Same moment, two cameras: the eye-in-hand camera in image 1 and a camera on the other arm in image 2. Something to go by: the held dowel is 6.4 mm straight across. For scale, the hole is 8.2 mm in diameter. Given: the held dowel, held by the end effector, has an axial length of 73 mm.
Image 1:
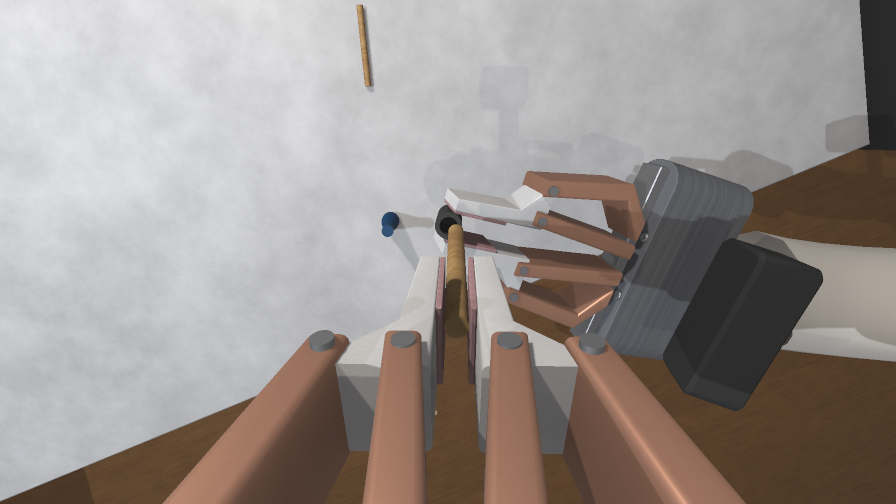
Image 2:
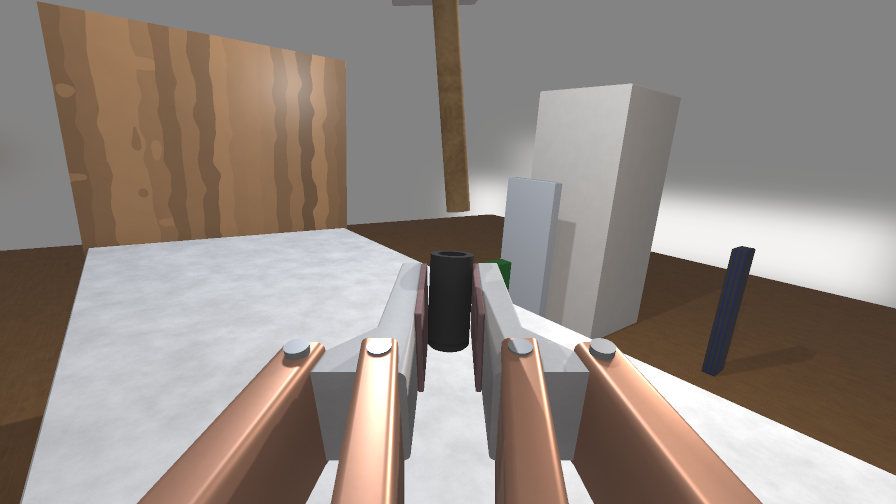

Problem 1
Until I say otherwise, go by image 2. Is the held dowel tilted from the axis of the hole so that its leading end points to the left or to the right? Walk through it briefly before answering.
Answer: Leading end at (458,211)
30 mm back along its center line: (451,93)
If it were straight, that would be at (464,94)
The difference has a component of 13.4 px to the left
At about 3.91 px/mm, that's 13.4 / 3.91 = 3.4 mm
Its back end leans asin(3.4 / 30) = 7° that way, so its leading end points to the right
So: Right

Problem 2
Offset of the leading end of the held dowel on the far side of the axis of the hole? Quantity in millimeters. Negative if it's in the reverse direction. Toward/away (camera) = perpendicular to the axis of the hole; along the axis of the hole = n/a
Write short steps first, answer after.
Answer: Leading end at (458,211), hole at (452,253)
Gap along the axis ≈ 12.2 mm
Pushed straight in, it lands at (456,255)
Its miss has a component of 1.8 px nearer to the camera
Scale that way ≈ 0.56 px/mm
Offset = 1.8 / 0.56 = 3.2 mm
So: -3.2

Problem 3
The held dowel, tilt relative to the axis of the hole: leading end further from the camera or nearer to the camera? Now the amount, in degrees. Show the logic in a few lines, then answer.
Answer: If it were straight, the held dowel would be seen about 87° from end-on
It's seen about 85° from end-on
Its back end leans 87 - 85 = 2° nearer to the camera, so its leading end points further from the camera
So: 2 degrees further

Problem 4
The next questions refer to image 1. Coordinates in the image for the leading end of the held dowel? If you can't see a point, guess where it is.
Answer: (456,231)

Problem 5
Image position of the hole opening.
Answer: (448,226)

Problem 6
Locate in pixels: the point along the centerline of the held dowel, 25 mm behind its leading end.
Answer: (456,253)

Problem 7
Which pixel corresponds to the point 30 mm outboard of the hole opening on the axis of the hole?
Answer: (446,241)

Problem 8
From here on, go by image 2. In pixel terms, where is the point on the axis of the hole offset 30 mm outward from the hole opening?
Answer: (457,144)

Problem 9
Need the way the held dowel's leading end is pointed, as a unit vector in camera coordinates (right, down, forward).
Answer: [0.07, 0.98, 0.20]

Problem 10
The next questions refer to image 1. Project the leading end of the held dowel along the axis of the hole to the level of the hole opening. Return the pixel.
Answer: (456,225)
